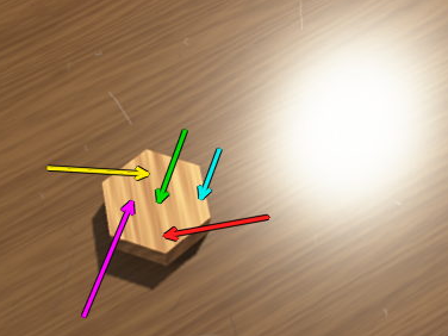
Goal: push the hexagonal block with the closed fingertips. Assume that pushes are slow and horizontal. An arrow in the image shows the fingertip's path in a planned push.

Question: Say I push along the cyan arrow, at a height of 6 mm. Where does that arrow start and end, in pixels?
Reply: From [219, 150] to [201, 197]

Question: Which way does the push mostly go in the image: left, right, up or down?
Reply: down

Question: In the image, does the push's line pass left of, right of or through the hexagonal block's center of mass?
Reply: Right of it

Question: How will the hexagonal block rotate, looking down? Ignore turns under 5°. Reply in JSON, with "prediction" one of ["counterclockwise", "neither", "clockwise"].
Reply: {"prediction": "clockwise"}
